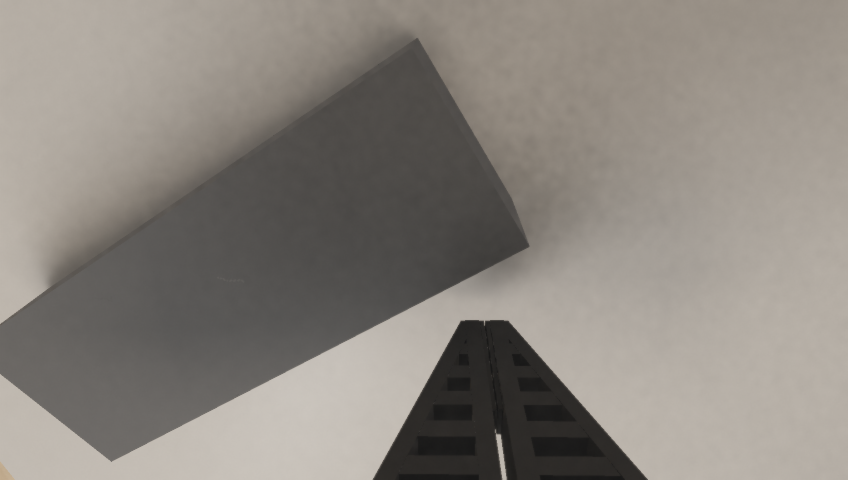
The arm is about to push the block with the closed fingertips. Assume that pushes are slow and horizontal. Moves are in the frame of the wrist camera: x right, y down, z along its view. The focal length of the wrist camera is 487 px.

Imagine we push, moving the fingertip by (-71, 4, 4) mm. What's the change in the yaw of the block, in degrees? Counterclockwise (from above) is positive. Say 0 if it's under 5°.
-16

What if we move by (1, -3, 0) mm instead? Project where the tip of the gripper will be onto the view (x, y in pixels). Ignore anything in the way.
(487, 318)

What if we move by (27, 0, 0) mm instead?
(602, 331)

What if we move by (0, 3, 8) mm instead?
(479, 335)
